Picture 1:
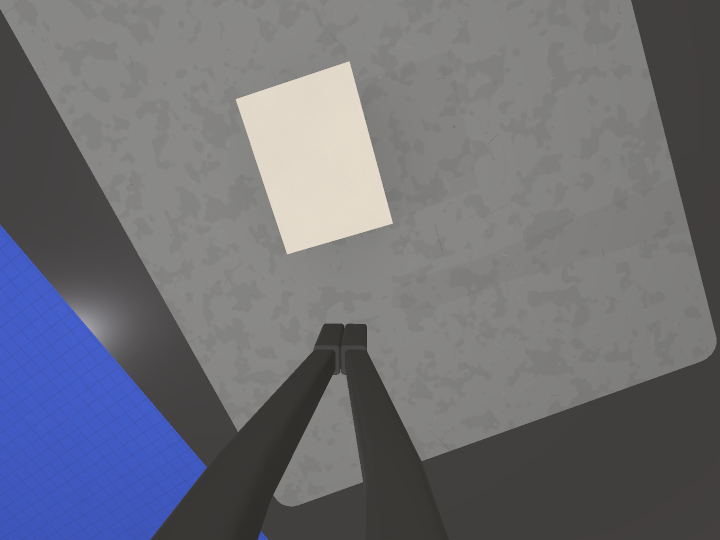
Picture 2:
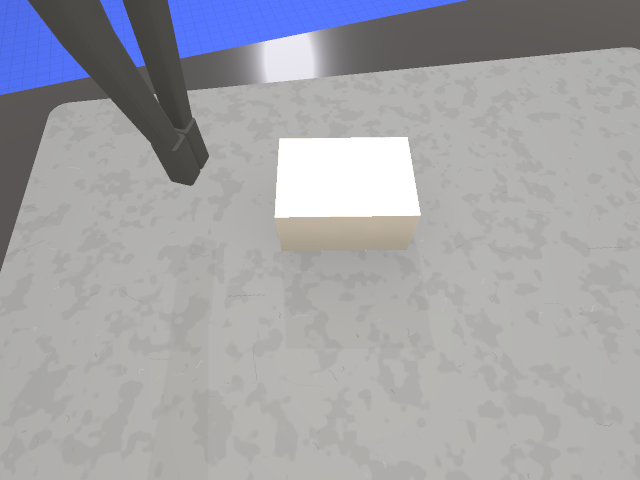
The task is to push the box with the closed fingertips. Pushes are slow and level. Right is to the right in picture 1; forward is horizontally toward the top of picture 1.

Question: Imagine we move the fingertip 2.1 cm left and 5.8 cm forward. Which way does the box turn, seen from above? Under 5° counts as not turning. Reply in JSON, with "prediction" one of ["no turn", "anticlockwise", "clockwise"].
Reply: {"prediction": "clockwise"}

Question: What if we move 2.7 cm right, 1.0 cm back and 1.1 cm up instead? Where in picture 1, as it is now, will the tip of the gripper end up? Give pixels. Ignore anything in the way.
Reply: (403, 367)
